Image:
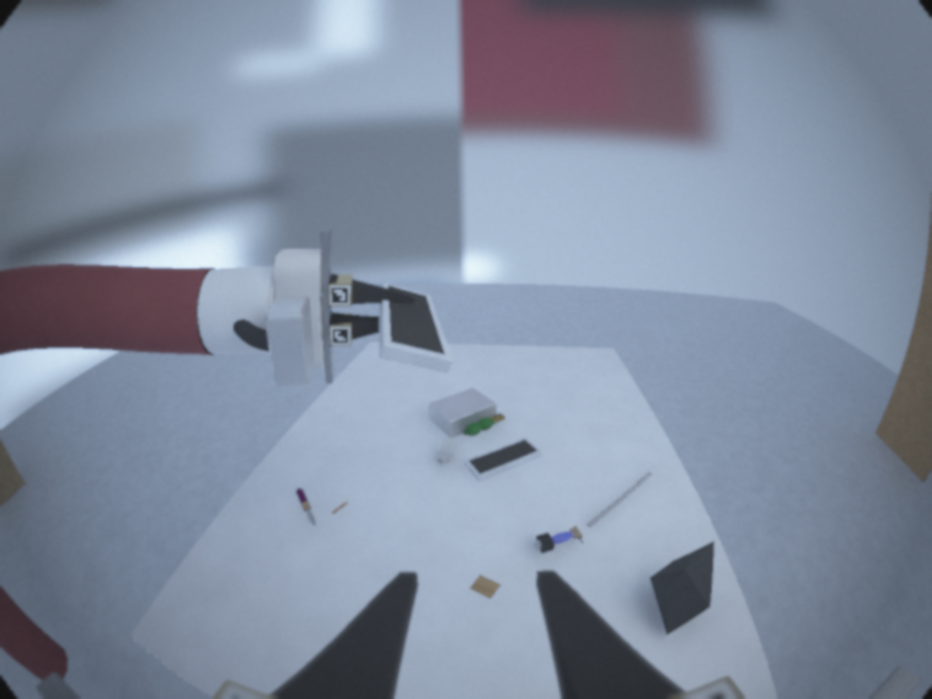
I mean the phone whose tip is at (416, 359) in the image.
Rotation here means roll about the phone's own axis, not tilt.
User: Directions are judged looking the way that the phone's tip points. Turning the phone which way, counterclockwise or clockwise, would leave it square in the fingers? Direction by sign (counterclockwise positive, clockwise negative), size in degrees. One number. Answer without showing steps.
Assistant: -14
